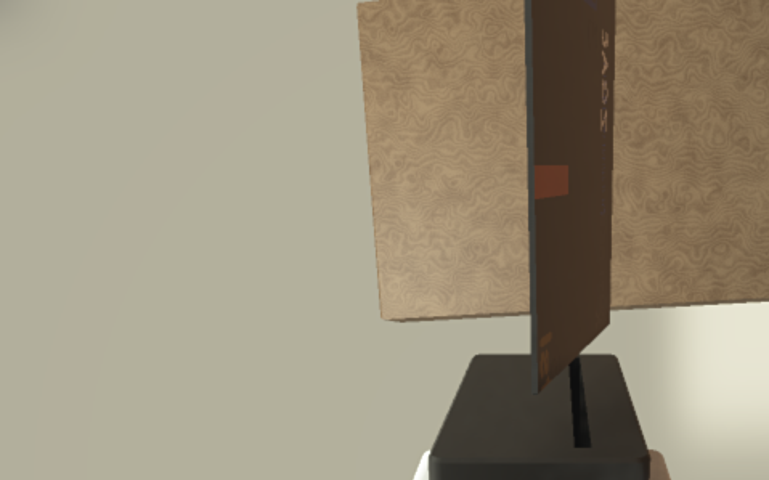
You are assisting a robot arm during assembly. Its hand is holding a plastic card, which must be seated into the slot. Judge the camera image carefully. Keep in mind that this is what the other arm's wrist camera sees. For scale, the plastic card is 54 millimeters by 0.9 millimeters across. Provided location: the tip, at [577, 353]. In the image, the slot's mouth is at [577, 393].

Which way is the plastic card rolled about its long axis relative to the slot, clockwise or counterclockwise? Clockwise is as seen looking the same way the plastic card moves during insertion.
clockwise
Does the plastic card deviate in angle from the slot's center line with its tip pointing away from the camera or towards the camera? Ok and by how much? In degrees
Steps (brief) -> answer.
Tip at [577, 353]
50 mm back along its center line: [578, 17]
If it were straight, that would be at [581, 18]
The difference has a component of 0.3 px towards the camera
At about 1.22 px/mm, that's 0.3 / 1.22 = 0.2 mm
Its rear end leans asin(0.2 / 50) = 0° that way
=> 0°
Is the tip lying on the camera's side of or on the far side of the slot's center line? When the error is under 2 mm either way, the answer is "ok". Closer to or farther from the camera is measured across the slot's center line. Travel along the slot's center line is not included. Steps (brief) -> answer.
Tip at [577, 353], slot at [577, 393]
Gap along the axis ≈ 5.7 mm
Pushed straight in, it lands at [577, 386]
Its miss has a component of 7.2 px away from the camera
Scale that way ≈ 1.51 px/mm
Offset = 7.2 / 1.51 = 4.8 mm
=> far side
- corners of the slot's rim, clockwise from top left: [568, 357], [579, 357], [591, 447], [574, 447]
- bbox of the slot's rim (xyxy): [568, 357, 591, 447]
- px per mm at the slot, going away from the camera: 1.6
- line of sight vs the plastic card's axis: 77°
